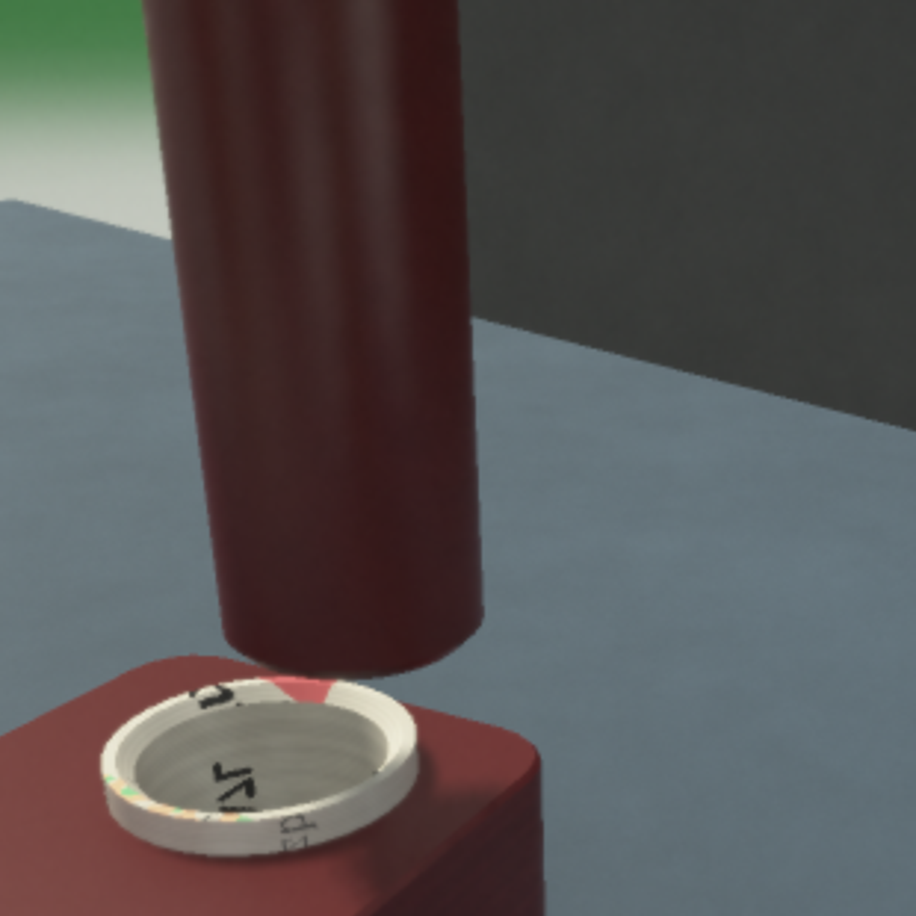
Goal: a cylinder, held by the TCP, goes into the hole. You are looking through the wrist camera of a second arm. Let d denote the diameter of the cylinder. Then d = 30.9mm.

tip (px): (356, 633)
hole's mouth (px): (262, 742)
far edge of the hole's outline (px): (260, 689)
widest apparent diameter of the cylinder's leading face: 226 px
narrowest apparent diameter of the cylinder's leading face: 88 px
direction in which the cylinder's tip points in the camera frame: [-0.01, 0.89, 0.45]
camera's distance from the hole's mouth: 19.7 cm
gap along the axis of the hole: 18.4 mm
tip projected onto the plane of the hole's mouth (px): (367, 766)
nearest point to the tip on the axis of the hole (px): (246, 611)
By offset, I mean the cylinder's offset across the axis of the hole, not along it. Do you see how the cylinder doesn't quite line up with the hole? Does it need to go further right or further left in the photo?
It needs to go further left.
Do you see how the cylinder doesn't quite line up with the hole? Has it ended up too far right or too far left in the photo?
It's ended up too far right.
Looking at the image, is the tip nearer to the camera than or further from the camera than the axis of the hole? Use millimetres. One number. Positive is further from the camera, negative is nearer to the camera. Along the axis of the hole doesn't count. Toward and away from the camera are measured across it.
-9.8
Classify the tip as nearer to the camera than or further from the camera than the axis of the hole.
nearer
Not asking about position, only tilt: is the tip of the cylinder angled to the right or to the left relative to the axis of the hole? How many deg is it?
0°
